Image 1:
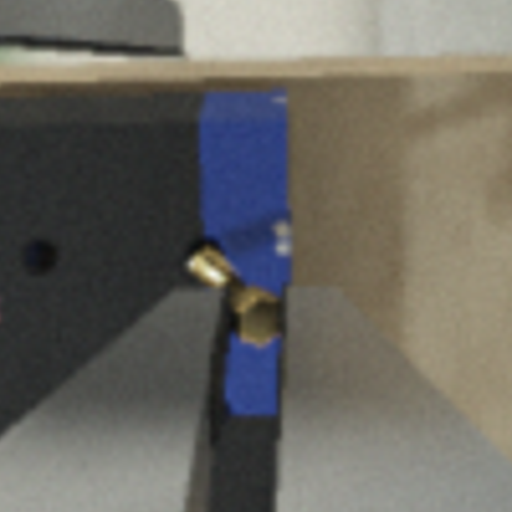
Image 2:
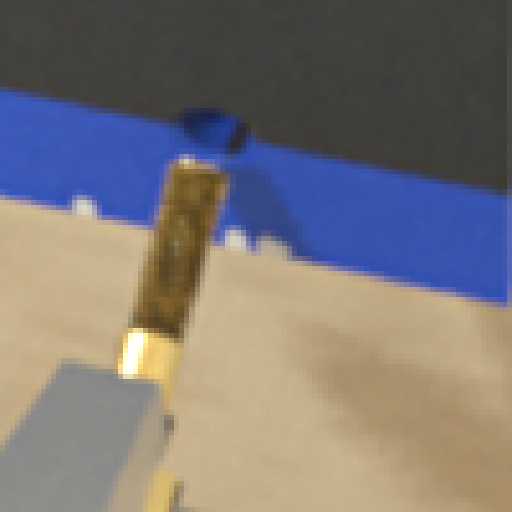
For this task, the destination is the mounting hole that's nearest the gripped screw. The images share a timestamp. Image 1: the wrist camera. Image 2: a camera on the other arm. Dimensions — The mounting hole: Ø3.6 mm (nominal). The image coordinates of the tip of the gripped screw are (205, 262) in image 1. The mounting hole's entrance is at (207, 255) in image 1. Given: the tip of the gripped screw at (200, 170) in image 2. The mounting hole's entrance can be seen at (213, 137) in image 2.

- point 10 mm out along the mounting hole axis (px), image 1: (200, 292)
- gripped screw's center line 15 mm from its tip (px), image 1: (256, 315)
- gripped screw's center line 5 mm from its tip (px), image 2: (172, 273)
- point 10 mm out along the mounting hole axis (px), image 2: (145, 307)
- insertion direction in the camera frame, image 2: [0.28, -0.74, 0.62]
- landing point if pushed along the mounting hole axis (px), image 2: (213, 137)
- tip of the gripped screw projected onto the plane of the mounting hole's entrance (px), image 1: (207, 255)
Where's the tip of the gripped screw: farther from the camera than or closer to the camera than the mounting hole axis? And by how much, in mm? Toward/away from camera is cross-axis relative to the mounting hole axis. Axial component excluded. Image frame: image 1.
0.0 mm
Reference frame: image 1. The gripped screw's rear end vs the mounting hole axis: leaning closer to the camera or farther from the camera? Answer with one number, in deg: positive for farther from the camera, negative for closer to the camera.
-5
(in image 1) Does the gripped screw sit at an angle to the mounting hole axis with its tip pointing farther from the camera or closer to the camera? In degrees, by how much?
farther, 5°
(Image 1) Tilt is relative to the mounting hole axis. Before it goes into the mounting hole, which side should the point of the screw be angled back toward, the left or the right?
It should be angled back toward the right.
